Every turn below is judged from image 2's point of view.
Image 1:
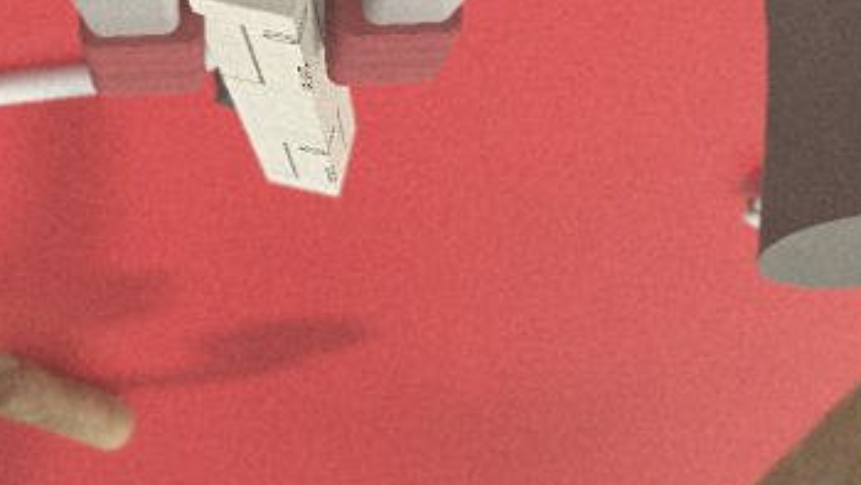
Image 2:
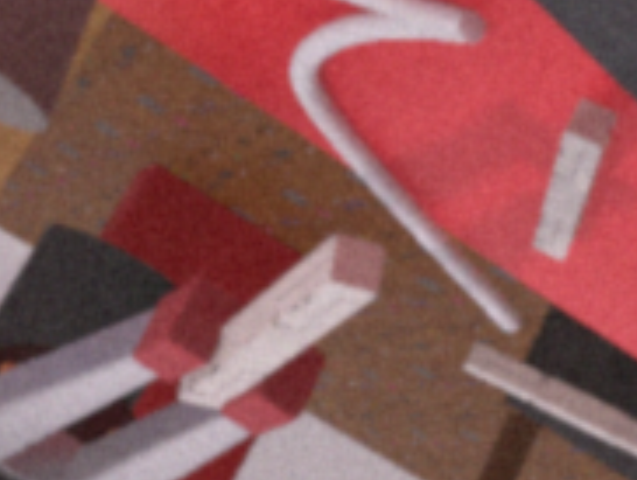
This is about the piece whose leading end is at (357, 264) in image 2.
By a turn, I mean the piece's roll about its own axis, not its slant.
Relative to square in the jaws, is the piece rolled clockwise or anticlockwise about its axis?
anticlockwise

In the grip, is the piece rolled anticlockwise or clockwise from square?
anticlockwise

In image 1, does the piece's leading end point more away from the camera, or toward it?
away
